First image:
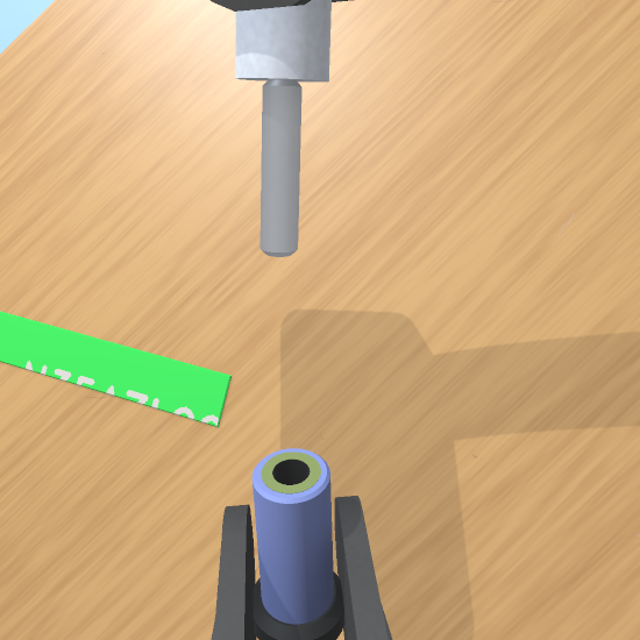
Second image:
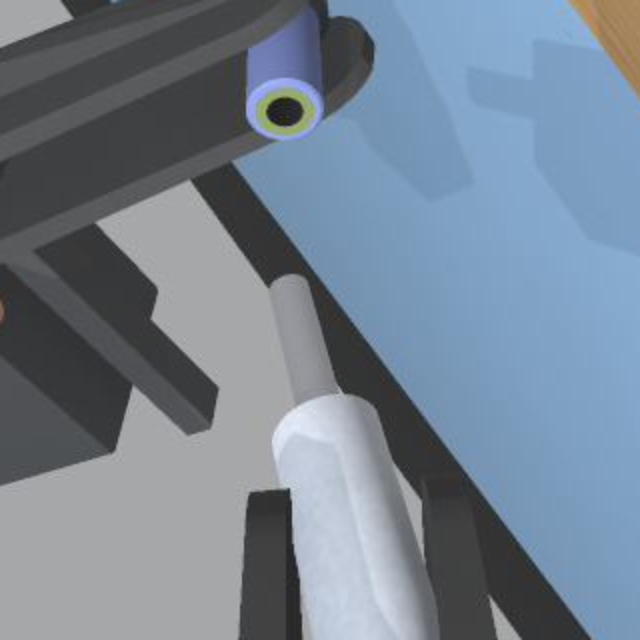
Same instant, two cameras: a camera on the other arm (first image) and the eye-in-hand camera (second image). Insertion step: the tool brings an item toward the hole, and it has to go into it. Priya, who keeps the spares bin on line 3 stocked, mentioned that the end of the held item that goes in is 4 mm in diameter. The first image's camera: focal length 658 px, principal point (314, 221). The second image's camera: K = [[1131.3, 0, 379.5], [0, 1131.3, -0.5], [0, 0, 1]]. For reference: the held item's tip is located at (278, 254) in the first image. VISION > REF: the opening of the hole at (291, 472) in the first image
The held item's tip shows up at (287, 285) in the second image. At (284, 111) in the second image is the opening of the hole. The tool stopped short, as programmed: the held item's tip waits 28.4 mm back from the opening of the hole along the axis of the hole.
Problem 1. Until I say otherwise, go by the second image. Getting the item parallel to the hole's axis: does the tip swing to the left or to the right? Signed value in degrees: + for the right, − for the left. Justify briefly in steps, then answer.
Tip at (287, 285)
30 mm back along its center line: (358, 558)
If it were straight, that would be at (291, 572)
The difference has a component of 67.4 px to the right
At about 12.92 px/mm, that's 67.4 / 12.92 = 5.2 mm
Its back end leans asin(5.2 / 30) = 10° that way, so its tip points to the left
Final answer: 10
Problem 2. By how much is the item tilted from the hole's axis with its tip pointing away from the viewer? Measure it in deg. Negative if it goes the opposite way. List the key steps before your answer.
If it were straight, the item would be seen about 46° from end-on
It's seen about 46° from end-on
Its back end leans 46 - 46 = 0°
Final answer: 0
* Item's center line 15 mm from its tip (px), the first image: (281, 110)
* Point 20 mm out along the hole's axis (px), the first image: (283, 324)
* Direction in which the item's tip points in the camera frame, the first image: [-0.03, 0.98, 0.18]
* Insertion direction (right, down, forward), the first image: [0.03, 0.94, 0.34]
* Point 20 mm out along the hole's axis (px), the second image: (286, 227)
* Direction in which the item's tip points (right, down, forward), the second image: [-0.25, -0.50, 0.83]
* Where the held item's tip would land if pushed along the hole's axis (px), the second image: (284, 111)
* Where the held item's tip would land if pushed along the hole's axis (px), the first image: (290, 472)
